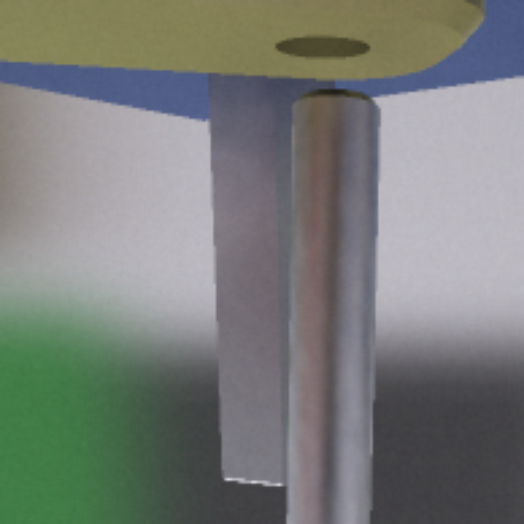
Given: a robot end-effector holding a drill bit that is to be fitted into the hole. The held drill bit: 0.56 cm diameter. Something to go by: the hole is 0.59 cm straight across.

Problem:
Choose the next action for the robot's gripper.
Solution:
Tilt the drill bit's back end 5° away from the camera, pivoting on its leading end. Move the drill bit 0.8 mm left. Then push it straight in.

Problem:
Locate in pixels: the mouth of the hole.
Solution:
(323, 47)

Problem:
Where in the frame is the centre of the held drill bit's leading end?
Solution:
(336, 99)

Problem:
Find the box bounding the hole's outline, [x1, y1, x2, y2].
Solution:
[275, 36, 370, 58]

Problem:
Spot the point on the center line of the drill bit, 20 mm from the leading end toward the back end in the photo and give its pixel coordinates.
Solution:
(330, 418)

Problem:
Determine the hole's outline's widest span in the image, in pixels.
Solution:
95 px

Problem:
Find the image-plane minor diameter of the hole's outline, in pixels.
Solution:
22 px

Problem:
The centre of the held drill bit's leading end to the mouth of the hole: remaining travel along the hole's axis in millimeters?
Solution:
2.9 mm

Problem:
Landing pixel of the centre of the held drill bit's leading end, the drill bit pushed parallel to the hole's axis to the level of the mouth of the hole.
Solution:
(336, 49)

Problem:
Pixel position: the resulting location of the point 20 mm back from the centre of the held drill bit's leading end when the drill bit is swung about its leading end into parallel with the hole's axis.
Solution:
(340, 417)
